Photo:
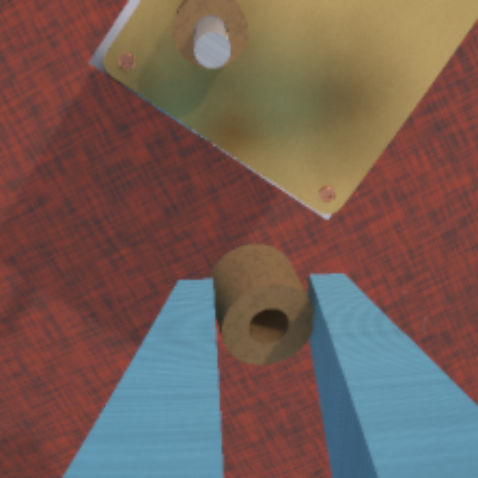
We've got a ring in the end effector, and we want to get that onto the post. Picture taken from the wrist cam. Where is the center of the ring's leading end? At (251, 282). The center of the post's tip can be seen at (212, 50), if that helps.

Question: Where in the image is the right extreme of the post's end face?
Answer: (230, 47)
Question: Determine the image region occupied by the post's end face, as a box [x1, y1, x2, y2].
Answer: [194, 32, 230, 68]
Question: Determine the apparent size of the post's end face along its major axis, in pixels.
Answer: 37
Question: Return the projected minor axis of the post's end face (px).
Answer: 36
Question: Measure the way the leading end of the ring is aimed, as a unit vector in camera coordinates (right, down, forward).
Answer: [-0.12, -0.32, 0.94]
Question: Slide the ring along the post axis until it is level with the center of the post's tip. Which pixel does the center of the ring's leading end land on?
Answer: (248, 262)
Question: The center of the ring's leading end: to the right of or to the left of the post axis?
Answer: right
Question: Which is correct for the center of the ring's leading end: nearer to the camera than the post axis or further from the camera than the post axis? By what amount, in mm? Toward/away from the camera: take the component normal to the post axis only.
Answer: 44.5 mm further
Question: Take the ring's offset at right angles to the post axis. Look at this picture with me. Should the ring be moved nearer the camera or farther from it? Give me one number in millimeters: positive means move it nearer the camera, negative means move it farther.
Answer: +44.5 mm
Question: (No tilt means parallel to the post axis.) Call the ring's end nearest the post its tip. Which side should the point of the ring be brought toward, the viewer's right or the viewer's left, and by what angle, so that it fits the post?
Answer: The viewer's right, 8°
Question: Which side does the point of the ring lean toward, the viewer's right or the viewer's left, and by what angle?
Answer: The viewer's left, 8°
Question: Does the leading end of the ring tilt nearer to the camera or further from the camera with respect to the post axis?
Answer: nearer
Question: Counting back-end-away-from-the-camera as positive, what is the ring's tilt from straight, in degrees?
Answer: 7 degrees
